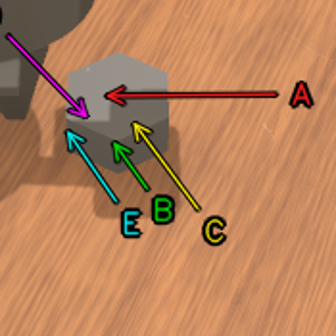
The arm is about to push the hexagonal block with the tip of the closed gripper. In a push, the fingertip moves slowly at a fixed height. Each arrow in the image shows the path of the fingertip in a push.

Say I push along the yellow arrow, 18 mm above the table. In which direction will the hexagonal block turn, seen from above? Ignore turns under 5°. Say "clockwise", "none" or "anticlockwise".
none
